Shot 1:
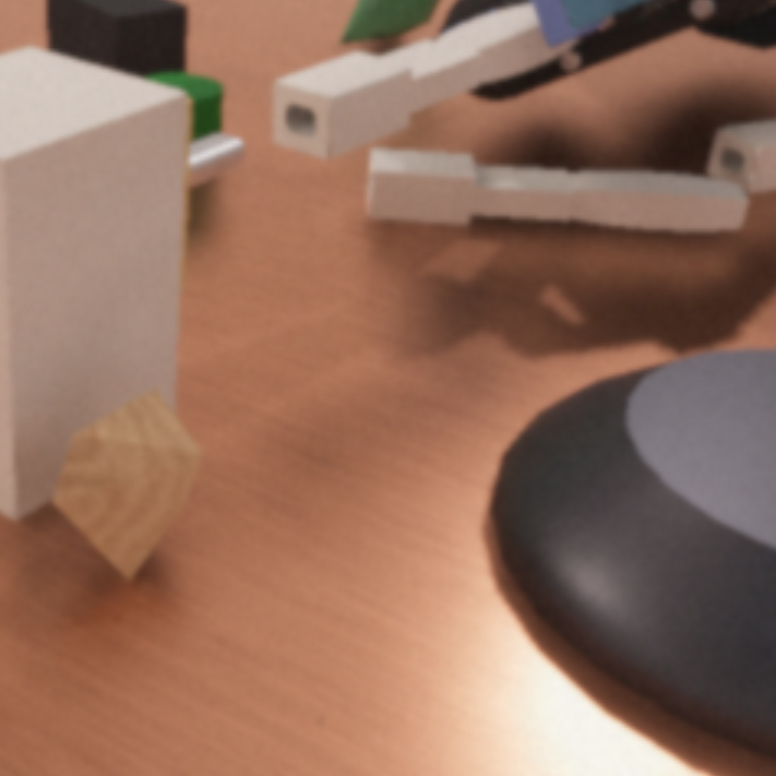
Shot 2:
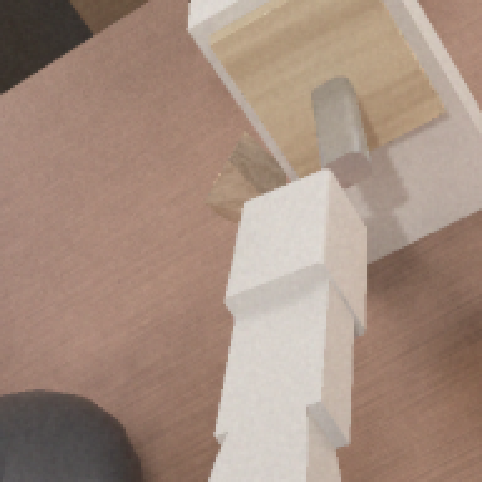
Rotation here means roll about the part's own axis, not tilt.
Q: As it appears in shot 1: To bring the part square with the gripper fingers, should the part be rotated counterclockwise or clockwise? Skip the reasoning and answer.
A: Counterclockwise
